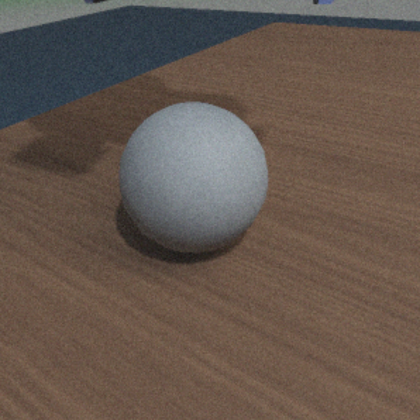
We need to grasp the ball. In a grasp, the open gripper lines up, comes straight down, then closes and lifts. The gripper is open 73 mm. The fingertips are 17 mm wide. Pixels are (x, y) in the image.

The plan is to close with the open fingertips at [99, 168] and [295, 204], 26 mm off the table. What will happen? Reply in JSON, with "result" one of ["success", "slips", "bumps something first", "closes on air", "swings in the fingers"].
{"result": "success"}
